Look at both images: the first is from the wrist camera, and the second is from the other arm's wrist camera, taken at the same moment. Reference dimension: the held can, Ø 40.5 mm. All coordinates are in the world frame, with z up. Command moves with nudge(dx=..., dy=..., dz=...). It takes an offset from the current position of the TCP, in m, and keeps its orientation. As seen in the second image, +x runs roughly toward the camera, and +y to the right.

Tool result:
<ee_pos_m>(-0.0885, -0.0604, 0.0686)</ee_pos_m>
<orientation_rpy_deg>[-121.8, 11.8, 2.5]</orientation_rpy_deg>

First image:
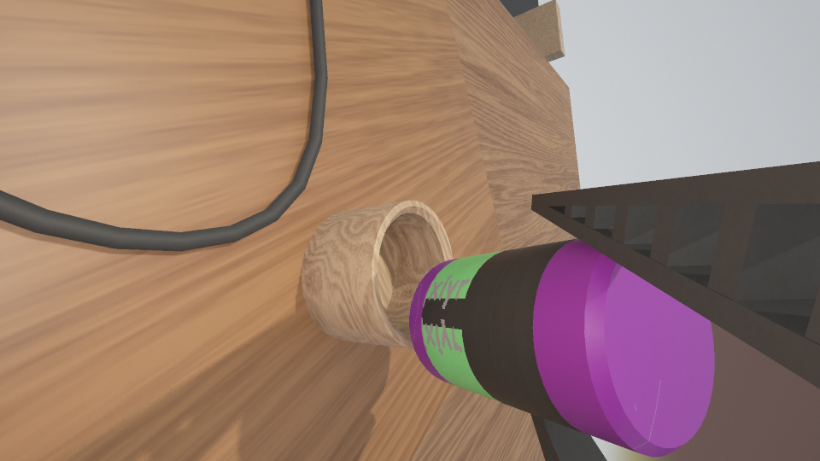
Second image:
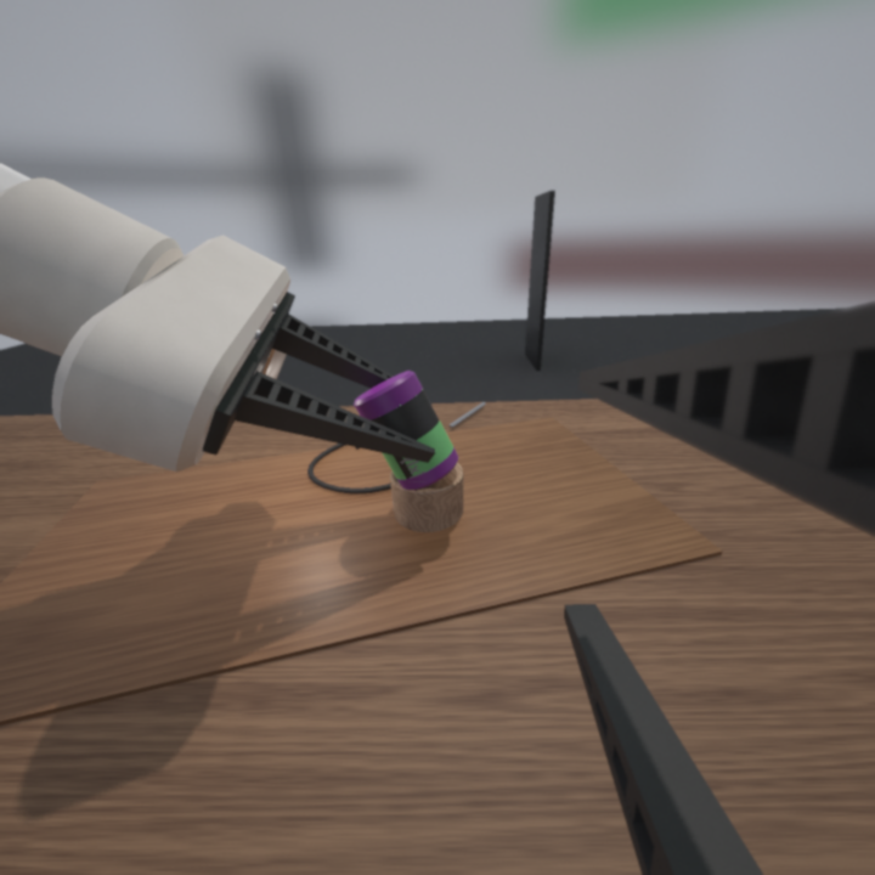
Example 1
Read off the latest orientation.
[-121.8, 11.8, 2.5]

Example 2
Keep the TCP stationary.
nudge(dx=0.0000, dy=0.0000, dz=0.0000)
